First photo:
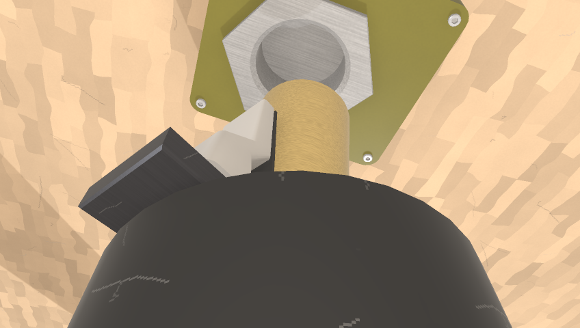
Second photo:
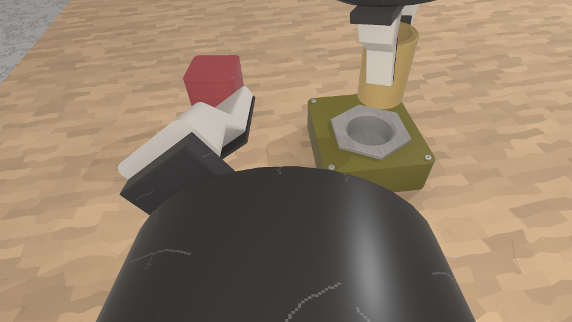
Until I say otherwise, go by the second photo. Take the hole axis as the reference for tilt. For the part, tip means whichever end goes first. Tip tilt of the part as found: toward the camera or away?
As found, the tip is tilted 3° away from the camera.
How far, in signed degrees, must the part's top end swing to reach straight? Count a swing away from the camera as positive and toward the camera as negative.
+3°
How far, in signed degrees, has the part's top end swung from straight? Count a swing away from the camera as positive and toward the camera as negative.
-3°
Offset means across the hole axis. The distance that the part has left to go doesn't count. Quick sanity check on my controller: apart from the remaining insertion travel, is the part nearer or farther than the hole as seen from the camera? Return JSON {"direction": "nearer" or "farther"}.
{"direction": "farther"}
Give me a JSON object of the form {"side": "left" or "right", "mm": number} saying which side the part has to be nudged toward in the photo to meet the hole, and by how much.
{"side": "left", "mm": 3}
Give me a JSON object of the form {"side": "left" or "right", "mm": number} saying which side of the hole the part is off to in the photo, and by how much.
{"side": "right", "mm": 3}
